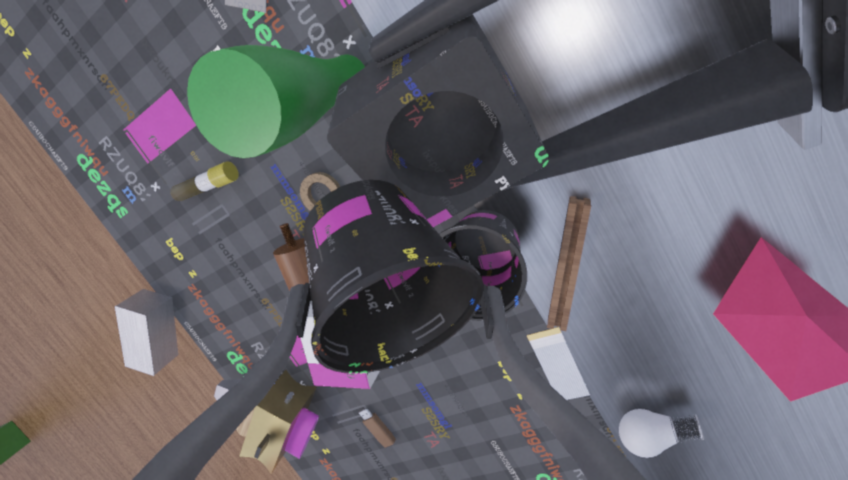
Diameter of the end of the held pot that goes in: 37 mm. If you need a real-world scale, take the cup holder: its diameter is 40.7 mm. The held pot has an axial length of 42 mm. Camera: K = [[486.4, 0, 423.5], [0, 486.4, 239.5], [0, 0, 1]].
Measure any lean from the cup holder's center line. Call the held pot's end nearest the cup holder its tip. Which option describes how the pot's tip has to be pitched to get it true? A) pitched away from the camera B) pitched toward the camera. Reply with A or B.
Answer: A
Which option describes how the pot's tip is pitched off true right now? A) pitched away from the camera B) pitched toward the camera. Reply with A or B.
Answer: B
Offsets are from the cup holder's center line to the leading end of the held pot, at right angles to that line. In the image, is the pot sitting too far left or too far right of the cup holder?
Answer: Left
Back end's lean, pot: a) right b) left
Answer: a
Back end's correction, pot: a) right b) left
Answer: b
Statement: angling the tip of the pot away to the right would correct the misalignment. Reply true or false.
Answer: true
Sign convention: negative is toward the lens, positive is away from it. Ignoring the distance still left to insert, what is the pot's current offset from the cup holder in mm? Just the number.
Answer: 19
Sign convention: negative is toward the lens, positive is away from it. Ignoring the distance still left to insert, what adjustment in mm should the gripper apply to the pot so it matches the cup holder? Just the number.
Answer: -19
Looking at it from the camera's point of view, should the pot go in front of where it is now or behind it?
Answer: front
